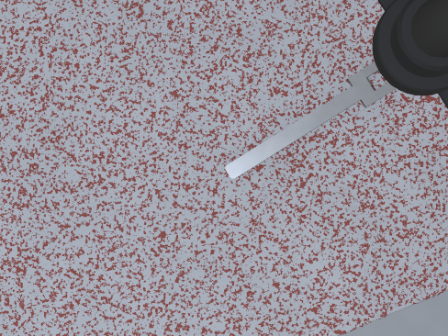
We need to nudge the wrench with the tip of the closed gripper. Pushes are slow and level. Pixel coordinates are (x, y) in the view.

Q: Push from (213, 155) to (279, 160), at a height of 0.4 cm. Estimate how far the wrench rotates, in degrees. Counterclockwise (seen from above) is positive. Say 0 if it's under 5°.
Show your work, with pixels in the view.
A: In the view, it goes mostly right.
The center of mass is at (315, 119).
The push's line passes below the center of mass.
Pushing right, below the center of mass, turns it counterclockwise.
Answer: 19
